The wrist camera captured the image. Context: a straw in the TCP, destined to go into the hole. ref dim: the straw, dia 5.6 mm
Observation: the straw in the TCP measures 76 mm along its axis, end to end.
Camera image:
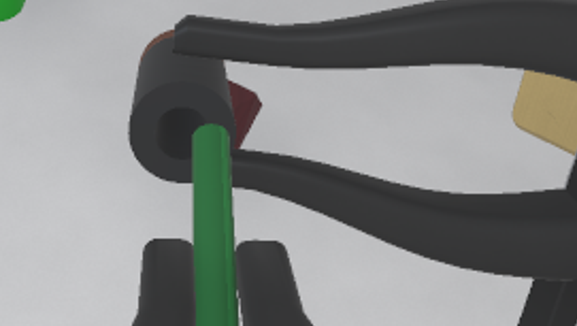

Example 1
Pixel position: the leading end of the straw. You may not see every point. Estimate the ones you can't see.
x=210, y=138
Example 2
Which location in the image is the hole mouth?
x=182, y=133
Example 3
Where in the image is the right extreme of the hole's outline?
x=210, y=132
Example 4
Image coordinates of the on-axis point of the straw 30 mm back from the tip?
x=215, y=295
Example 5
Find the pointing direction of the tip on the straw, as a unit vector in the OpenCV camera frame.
[0.00, -0.72, 0.69]
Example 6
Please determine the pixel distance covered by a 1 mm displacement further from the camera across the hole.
5.8
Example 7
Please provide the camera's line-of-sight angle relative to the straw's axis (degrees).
41°
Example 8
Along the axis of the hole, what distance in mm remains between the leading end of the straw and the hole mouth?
10 mm
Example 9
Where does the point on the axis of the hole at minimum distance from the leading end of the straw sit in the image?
x=182, y=155
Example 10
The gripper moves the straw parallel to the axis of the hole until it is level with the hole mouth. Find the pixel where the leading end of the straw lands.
x=208, y=117
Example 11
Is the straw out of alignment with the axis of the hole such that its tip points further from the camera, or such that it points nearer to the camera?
nearer
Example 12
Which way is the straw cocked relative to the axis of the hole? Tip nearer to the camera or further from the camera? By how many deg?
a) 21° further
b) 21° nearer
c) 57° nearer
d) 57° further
b
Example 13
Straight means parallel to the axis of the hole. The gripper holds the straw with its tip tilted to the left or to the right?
The tip is tilted to the right.
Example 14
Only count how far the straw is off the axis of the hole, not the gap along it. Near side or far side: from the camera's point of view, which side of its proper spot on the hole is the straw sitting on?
Near side
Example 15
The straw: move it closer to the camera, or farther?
Farther
